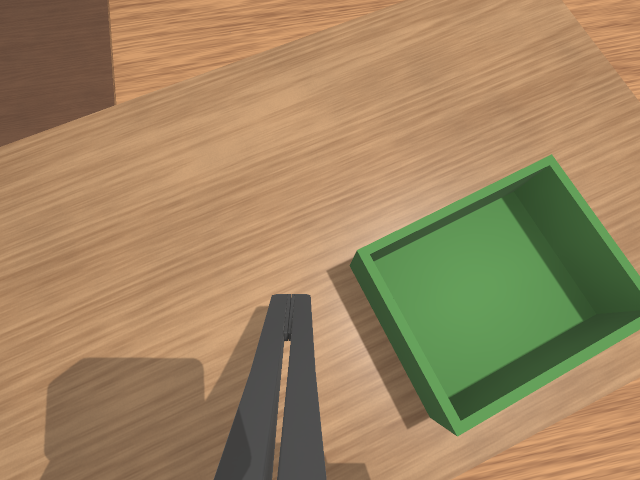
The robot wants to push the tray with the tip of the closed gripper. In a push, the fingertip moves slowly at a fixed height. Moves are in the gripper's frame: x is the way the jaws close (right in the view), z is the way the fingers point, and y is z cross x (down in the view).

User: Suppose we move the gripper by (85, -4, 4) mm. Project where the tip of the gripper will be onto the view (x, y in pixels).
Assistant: (487, 284)

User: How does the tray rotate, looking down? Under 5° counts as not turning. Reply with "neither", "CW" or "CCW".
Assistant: neither

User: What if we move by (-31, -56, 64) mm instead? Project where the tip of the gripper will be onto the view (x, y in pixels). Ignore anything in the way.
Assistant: (233, 132)
